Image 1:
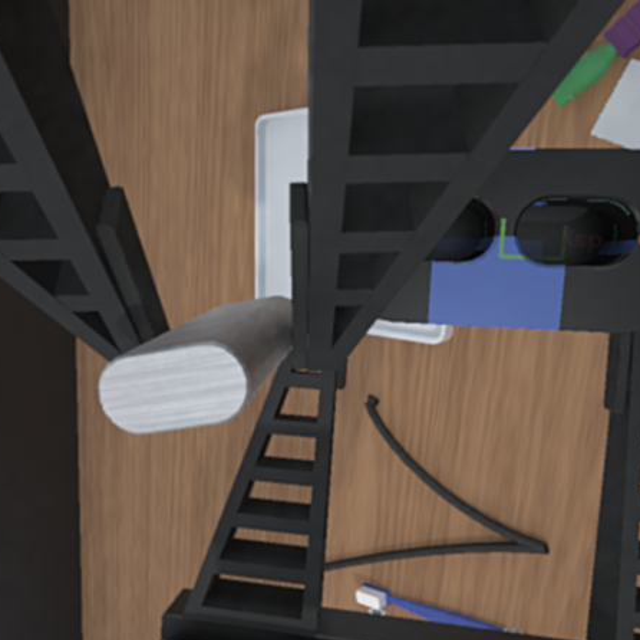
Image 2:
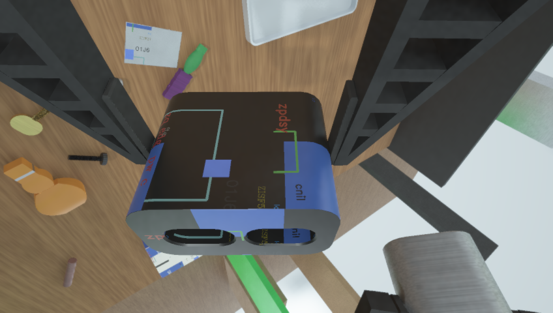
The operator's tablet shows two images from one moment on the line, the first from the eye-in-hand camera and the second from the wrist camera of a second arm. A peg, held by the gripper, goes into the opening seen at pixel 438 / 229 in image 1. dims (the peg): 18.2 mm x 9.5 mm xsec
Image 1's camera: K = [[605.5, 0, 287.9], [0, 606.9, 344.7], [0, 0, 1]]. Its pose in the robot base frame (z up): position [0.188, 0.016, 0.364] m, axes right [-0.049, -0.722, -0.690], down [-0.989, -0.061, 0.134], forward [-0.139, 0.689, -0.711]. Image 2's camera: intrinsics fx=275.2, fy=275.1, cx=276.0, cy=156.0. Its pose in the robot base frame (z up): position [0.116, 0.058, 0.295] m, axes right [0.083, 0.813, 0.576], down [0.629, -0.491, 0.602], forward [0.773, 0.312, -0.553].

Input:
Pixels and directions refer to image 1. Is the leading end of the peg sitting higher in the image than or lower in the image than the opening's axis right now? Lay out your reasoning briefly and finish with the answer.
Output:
Leading end at (254, 326), opening at (438, 229)
Gap along the axis ≈ 8.9 mm
Pushed straight in, it lands at (264, 321)
Its miss has a component of 92.9 px toward the bottom of the picture
Scale that way ≈ 5.45 px/mm
Offset = 92.9 / 5.45 = 17.0 mm
So: lower
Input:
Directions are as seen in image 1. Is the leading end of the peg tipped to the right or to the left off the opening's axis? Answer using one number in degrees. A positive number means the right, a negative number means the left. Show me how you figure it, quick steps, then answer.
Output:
Leading end at (254, 326)
30 mm back along its center line: (201, 366)
If it were straight, that would be at (206, 353)
The difference has a component of 5.8 px to the left
At about 7.53 px/mm, that's 5.8 / 7.53 = 0.8 mm
Its rear end leans asin(0.8 / 30) = 2° that way, so its leading end points to the right
So: 2
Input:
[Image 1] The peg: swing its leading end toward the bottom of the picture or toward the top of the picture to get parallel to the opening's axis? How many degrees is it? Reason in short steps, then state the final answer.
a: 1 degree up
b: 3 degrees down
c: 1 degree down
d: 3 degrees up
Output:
Leading end at (254, 326)
30 mm back along its center line: (201, 366)
If it were straight, that would be at (206, 353)
The difference has a component of 13.7 px toward the bottom of the picture
At about 7.69 px/mm, that's 13.7 / 7.69 = 1.8 mm
Its rear end leans asin(1.8 / 30) = 3° that way, so its leading end points toward the top of the picture
So: b
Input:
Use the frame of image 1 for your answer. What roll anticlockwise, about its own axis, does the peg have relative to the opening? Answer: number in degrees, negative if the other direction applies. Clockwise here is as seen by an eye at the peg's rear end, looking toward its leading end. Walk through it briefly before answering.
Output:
Across its leading end, its midline runs from (249, 299) to (260, 352)
Matched to the opening, that would run from (254, 299) to (254, 352)
So it's rolled about 13° anticlockwise
So: 13
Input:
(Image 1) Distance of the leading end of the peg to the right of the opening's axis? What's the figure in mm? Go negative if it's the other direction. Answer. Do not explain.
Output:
-31.8
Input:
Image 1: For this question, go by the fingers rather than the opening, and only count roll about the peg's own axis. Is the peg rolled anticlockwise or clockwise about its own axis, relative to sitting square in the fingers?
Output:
anticlockwise
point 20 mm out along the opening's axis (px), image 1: (450, 223)
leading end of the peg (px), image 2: (424, 242)
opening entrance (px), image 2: (280, 237)
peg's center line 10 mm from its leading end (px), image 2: (444, 291)
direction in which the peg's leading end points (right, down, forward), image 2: [-0.03, -0.74, 0.68]
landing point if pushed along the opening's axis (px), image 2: (411, 206)
